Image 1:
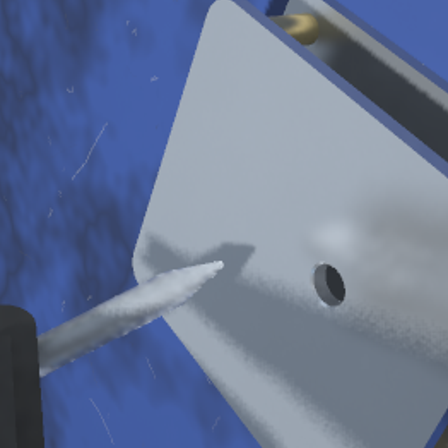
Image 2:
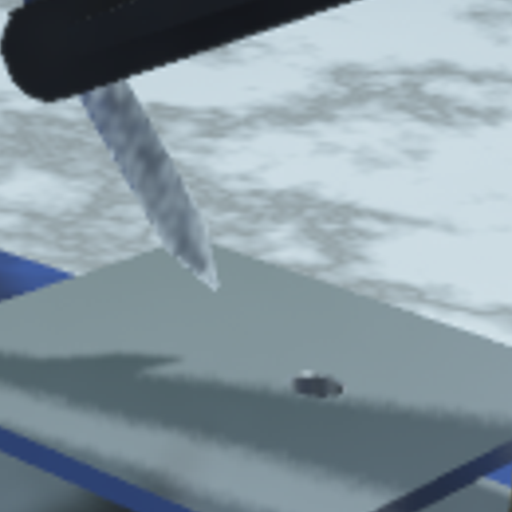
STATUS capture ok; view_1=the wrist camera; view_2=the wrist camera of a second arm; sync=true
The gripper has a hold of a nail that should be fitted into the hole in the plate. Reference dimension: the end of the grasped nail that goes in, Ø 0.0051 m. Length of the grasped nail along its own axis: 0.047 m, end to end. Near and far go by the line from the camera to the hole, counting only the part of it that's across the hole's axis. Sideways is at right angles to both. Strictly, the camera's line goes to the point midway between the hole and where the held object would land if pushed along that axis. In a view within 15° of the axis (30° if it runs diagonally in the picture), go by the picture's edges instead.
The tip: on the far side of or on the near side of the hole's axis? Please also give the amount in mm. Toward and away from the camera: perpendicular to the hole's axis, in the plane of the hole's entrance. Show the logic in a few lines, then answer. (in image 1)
Image 1: tip at (222, 263), hole at (327, 285)
Image 2: tip at (215, 287), hole at (315, 384)
Let g be the gap along the axis, d the offset away from image 1's camera, and s the offset downward in image 1
s ≈ -6.8 mm
In image 1 it looks 12.3 mm out along the axis: 0.74 g + 0.67 d + 0.02 s = 12.3
In image 2 it looks 8.9 mm out along the axis: 0.92 g - 0.13 d - 0.37 s = 8.9
Solving: g = 8.3 mm, d = 9.4 mm
Final answer: far side, 9.4 mm

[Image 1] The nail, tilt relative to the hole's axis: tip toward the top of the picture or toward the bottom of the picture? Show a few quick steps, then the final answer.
Tip at (222, 263)
20 mm back along its center line: (92, 329)
If it were straight, that would be at (101, 298)
The difference has a component of 26.1 px toward the bottom of the picture
At about 7.87 px/mm, that's 26.1 / 7.87 = 3.3 mm
Its back end leans asin(3.3 / 20) = 9° that way, so its tip points toward the top of the picture
Final answer: up

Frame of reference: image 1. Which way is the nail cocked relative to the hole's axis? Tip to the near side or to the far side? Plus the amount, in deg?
near side, 32°
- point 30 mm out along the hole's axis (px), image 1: (143, 346)
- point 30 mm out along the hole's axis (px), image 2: (338, 106)
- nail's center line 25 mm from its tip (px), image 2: (113, 108)
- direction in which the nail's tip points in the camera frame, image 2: [0.44, 0.76, 0.48]
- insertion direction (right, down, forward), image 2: [-0.04, 0.96, 0.26]
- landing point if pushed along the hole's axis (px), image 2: (210, 361)
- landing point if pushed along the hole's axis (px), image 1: (267, 250)
